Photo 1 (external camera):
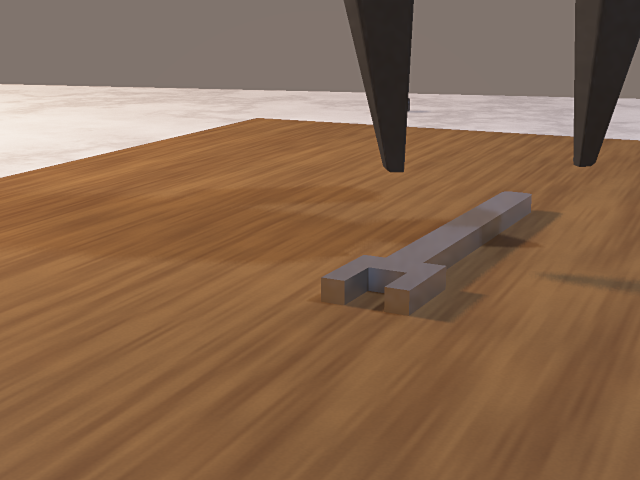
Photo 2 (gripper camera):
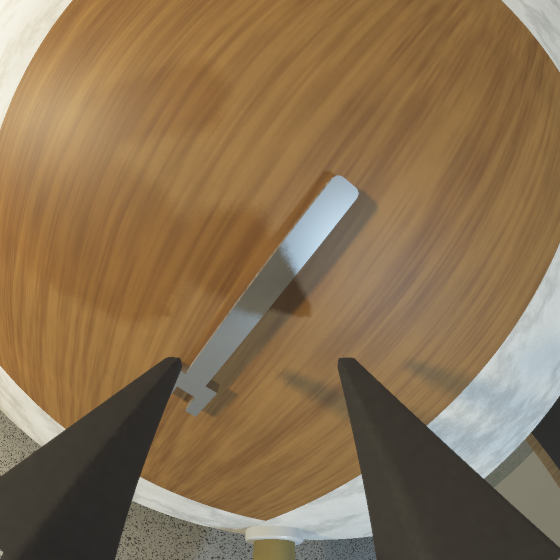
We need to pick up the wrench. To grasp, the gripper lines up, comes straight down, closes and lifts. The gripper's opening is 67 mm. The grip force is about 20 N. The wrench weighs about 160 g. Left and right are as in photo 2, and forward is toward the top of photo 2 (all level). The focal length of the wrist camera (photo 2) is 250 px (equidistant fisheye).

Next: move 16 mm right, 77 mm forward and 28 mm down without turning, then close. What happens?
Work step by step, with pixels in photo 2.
Open fingertips: [220, 176] and [369, 175]
Their height above the table: 4 mm
Way in: clear.
The fingers overlap it by 4 mm from their tips.
They only catch its edge, so the first finger pushes it aside.
Answer: A finger catches its edge, and pushes it aside.

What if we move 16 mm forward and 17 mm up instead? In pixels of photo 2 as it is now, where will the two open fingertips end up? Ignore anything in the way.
[156, 353] and [353, 354]
